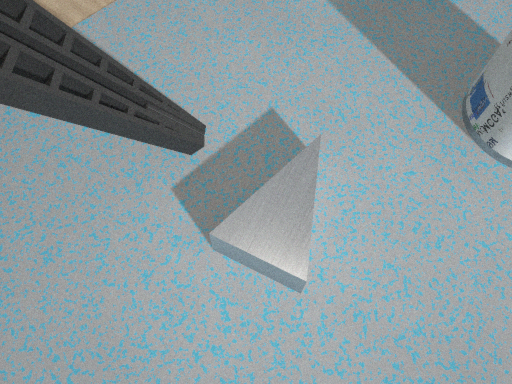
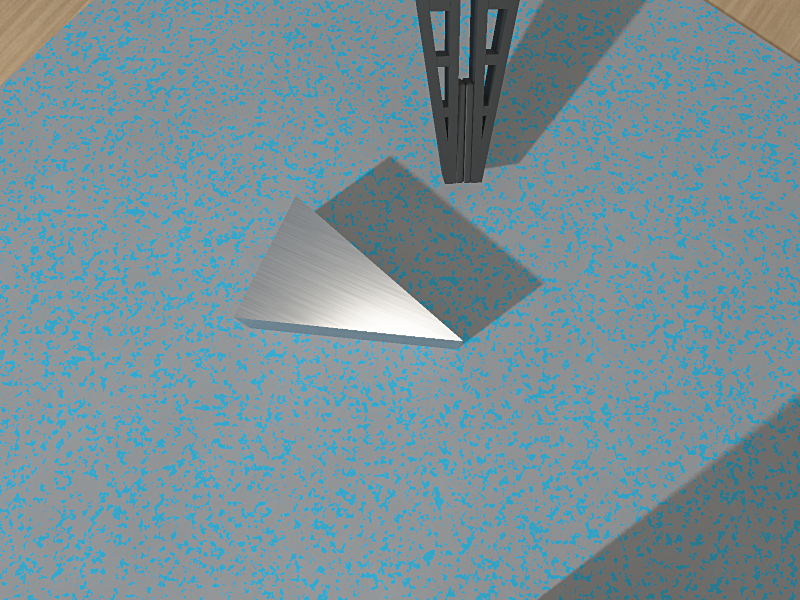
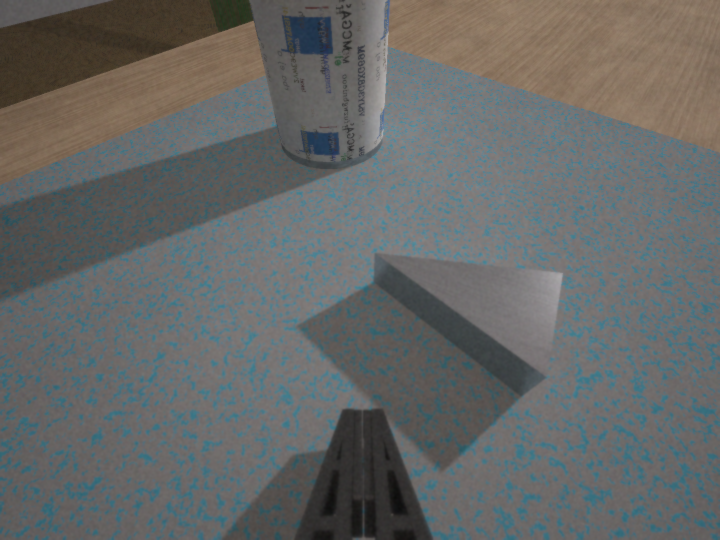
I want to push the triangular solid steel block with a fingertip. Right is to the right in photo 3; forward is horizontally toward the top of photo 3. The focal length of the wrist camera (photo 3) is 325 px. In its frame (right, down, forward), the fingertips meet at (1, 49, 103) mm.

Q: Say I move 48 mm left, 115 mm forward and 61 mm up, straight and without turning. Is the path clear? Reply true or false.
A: true

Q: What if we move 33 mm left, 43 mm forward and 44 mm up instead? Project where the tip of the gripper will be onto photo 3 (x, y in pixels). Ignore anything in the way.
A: (246, 228)

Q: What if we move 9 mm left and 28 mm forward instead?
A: (338, 341)
